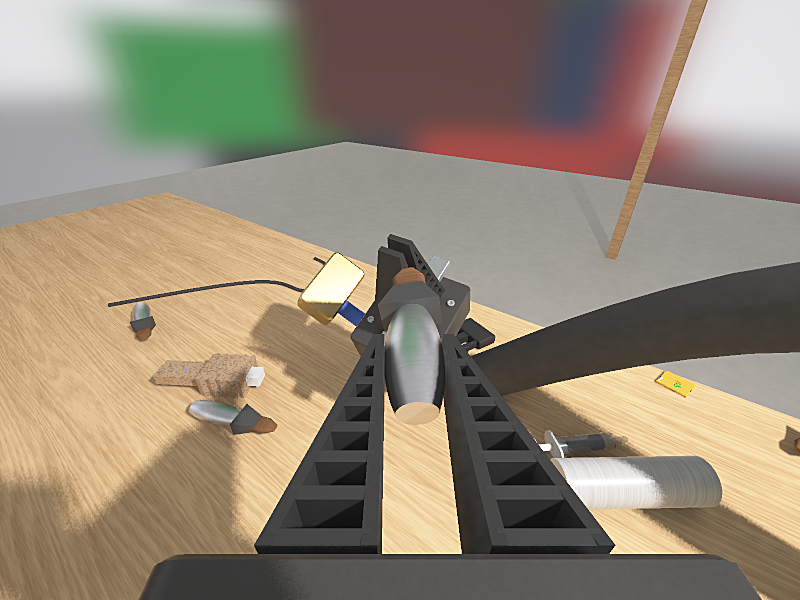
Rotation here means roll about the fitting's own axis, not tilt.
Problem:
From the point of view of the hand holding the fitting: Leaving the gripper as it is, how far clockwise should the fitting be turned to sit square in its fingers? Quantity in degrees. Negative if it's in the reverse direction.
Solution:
10
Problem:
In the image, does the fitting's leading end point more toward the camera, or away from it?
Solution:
Away
